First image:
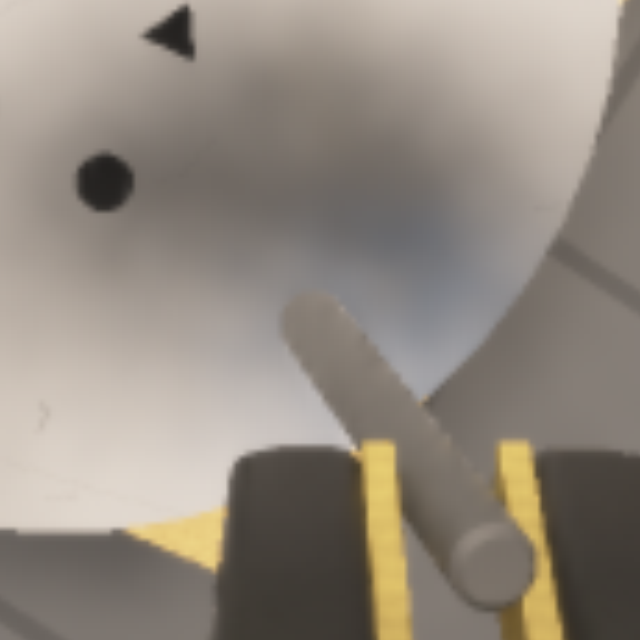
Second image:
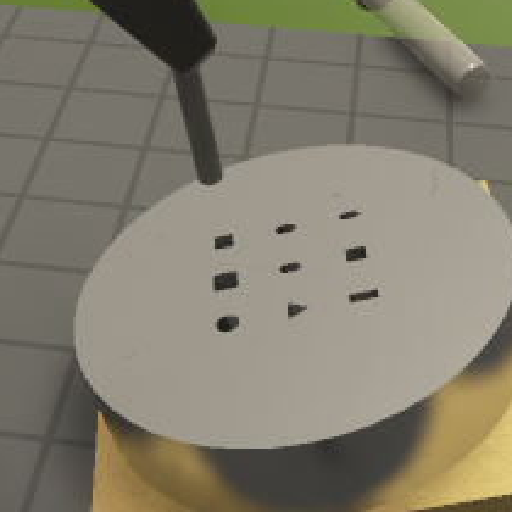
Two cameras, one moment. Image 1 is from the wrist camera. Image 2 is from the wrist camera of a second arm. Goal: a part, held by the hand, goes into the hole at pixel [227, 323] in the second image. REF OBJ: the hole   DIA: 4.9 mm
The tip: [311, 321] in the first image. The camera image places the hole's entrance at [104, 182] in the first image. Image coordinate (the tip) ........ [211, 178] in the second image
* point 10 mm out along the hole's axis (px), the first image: [99, 211]
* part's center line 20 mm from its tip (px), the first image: [382, 418]
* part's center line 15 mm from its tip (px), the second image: [195, 111]
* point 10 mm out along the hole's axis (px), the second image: [215, 287]
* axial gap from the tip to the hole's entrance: 44.6 mm
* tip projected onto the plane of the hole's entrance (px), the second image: [266, 361]
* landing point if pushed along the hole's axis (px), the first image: [286, 169]
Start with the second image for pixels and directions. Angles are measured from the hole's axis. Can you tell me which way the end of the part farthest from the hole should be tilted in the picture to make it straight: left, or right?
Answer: Left
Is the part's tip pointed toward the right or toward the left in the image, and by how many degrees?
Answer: Toward the left, 3°
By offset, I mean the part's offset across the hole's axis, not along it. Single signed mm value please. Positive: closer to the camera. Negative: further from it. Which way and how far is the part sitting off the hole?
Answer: 14.3
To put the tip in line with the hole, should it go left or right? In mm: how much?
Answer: 5.2 mm left
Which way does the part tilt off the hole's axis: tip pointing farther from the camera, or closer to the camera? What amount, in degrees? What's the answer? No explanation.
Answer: 9 deg farther
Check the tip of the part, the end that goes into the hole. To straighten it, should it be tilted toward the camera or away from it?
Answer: Toward the camera
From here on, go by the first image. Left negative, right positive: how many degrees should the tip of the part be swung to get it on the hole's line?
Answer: 9°
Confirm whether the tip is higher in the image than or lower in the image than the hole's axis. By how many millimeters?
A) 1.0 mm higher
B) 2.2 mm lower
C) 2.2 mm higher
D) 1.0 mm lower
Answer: A
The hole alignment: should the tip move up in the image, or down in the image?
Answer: down
